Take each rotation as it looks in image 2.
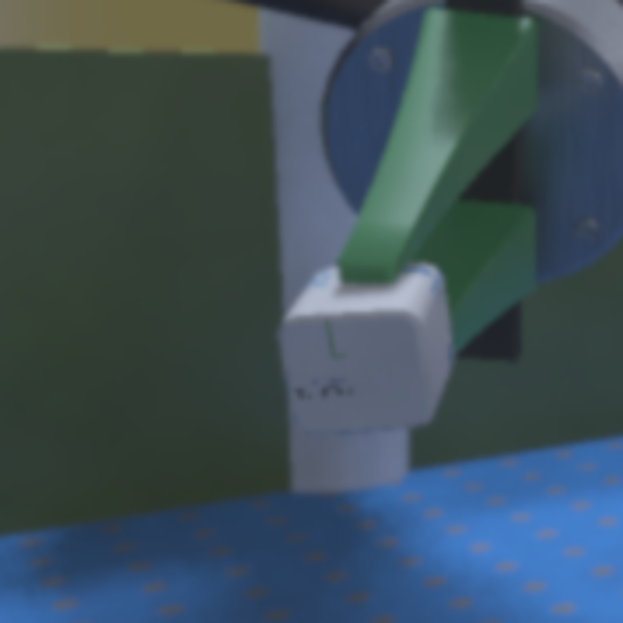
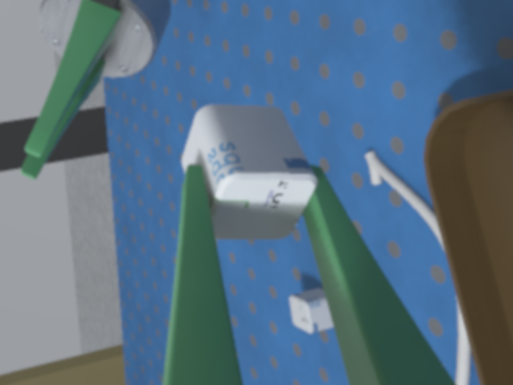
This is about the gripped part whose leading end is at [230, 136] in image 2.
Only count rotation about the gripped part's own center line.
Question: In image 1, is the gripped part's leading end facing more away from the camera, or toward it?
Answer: Toward
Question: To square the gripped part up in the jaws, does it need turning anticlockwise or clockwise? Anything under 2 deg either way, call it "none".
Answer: Anticlockwise
